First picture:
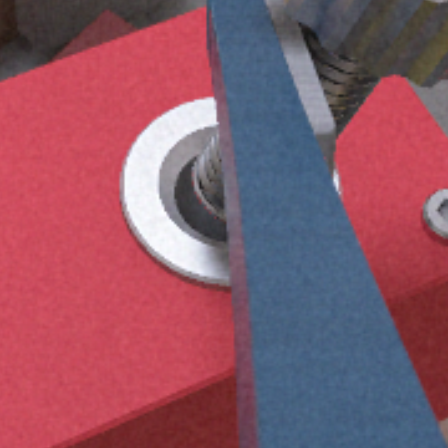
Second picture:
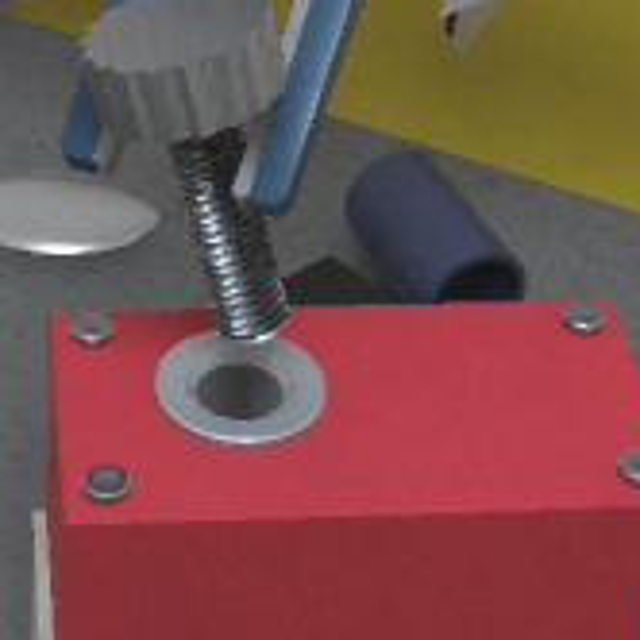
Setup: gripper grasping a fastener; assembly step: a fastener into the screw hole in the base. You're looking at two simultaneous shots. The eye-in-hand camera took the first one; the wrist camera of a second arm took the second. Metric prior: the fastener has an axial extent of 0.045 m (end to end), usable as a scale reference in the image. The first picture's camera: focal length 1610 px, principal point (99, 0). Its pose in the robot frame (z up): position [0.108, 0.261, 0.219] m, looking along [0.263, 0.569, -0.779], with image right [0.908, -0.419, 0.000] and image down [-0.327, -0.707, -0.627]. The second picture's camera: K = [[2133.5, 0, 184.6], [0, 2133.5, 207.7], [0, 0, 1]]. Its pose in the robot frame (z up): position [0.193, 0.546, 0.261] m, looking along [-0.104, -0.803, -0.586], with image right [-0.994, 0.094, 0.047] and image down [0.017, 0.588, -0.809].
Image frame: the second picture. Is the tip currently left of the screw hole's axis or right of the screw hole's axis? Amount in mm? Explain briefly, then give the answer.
Tip at (254, 324), screw hole at (240, 381)
Gap along the axis ≈ 6.4 mm
Pushed straight in, it lands at (250, 362)
Its miss has a component of 8.4 px right
Scale that way ≈ 7.58 px/mm
Offset = 8.4 / 7.58 = 1.1 mm
Final answer: right, 1.1 mm
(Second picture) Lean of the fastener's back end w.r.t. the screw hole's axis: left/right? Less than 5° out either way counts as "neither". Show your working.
Tip at (254, 324)
30 mm back along its center line: (202, 127)
If it were straight, that would be at (270, 134)
The difference has a component of 68.6 px left
At about 8.1 px/mm, that's 68.6 / 8.1 = 8.5 mm
Its back end leans asin(8.5 / 30) = 16° that way, so its tip points right
Final answer: left
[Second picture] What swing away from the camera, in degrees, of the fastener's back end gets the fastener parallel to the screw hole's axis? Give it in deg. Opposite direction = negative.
-4
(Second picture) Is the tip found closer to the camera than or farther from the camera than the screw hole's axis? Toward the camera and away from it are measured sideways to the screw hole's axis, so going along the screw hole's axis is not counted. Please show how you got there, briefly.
The second picture: tip at (254, 324), screw hole at (240, 381)
The first picture: tip at (237, 186), screw hole at (231, 184)
Let g be the gap along the axis, d the offset away from the second picture's camera, and s the offset to the right in the second picture
s ≈ 1.1 mm
In the second picture it looks 7.6 mm out along the axis: 0.76 g + 0.65 d = 7.6
In the first picture it looks -0.1 mm out along the axis: 0.54 g - 0.77 d - 0.34 s = -0.1
Solving: g = 6.4 mm, d = 4.2 mm
Final answer: farther
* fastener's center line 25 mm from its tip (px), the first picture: (340, 37)
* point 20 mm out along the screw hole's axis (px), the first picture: (244, 68)
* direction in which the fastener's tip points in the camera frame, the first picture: [-0.29, 0.60, 0.74]
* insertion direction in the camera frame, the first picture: [0.00, 0.63, 0.78]
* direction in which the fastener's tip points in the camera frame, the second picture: [0.23, 0.84, 0.49]
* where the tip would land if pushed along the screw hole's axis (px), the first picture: (233, 221)
